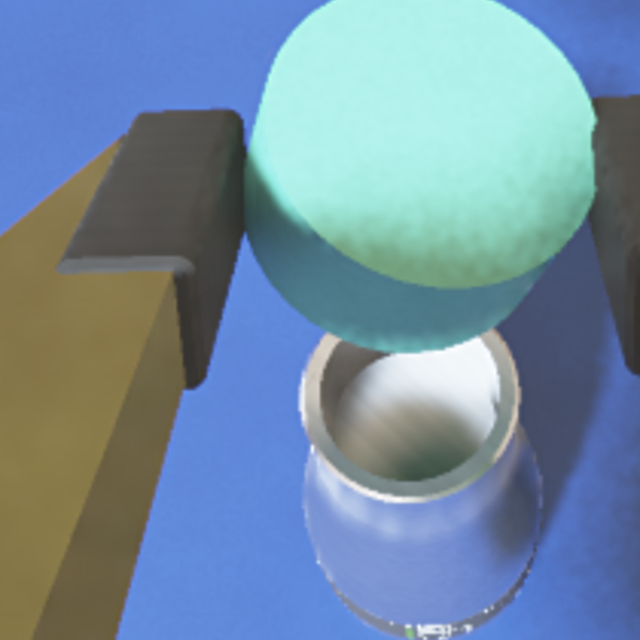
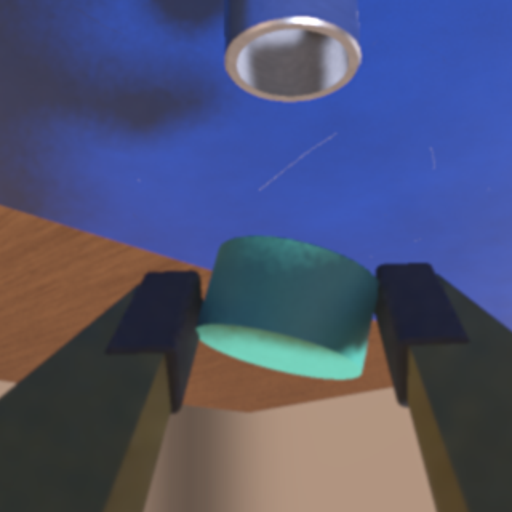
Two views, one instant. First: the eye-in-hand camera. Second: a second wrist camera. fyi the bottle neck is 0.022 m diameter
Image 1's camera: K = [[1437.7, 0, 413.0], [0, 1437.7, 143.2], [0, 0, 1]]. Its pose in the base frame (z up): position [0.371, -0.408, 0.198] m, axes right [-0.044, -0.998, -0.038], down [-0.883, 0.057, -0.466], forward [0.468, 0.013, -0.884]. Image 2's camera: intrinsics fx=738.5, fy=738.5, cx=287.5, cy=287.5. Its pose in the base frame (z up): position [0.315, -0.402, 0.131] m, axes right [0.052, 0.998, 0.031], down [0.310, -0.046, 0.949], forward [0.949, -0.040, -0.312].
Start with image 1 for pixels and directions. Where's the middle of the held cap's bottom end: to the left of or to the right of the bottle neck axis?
Right
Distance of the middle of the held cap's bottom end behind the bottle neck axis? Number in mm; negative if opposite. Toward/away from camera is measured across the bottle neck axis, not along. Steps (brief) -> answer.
Image 1: leading end at (395, 206), bottle neck at (409, 391)
Image 2: leading end at (298, 269), bottle neck at (293, 65)
Let g be the gap along the axis, d the offset away from image 1's camera, and s the offset to the right in image 1
s ≈ 0.8 mm
In image 1 it looks 14.8 mm out along the axis: 0.31 g + 0.95 d - 0.01 s = 14.8
In image 2 it looks 30.0 mm out along the axis: 0.82 g + 0.57 d + 0.05 s = 30.0
Solving: g = 33.2 mm, d = 4.7 mm
Final answer: +4.7
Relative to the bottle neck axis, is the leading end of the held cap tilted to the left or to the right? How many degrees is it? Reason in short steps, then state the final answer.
Leading end at (395, 206)
10 mm back along its center line: (424, 149)
If it were straight, that would be at (389, 148)
The difference has a component of 35.4 px to the right
At about 13.36 px/mm, that's 35.4 / 13.36 = 2.6 mm
Its back end leans asin(2.6 / 10) = 15° that way, so its leading end points to the left
Final answer: 15° left
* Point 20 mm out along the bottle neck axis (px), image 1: (399, 320)
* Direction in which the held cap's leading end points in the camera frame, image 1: [-0.23, 0.46, 0.86]
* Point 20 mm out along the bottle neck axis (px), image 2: (297, 177)
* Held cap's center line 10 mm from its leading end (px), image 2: (283, 331)
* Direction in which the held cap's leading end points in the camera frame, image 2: [0.23, -0.93, 0.29]
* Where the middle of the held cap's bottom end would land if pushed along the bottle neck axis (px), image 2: (291, 82)
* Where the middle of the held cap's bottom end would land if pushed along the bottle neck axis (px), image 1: (411, 346)
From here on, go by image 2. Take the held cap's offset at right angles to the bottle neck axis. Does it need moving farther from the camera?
No.
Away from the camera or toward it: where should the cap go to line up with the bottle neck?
Toward it
